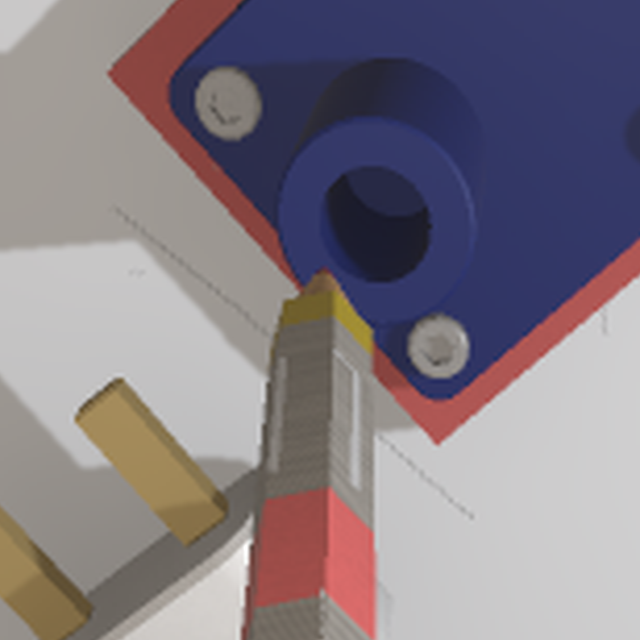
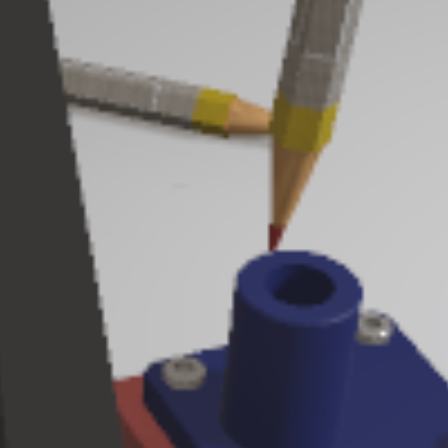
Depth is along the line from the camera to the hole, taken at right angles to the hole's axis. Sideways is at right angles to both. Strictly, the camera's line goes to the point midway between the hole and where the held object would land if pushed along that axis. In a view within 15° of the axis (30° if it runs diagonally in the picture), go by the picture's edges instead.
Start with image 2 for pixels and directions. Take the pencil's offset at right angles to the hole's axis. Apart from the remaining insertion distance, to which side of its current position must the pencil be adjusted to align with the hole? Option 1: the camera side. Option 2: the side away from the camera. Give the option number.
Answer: 2
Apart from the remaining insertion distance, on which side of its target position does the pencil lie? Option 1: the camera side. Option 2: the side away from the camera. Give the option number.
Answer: 1
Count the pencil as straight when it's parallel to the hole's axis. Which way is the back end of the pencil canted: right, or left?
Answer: It's canted right.
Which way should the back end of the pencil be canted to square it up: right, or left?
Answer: It should be canted left.
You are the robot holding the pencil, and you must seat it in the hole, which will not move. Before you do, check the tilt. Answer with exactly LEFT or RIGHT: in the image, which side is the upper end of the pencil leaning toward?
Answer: RIGHT
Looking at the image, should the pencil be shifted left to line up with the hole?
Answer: No
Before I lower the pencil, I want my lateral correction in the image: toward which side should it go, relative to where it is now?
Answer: The right.
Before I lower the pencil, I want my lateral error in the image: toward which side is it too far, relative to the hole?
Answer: The left.
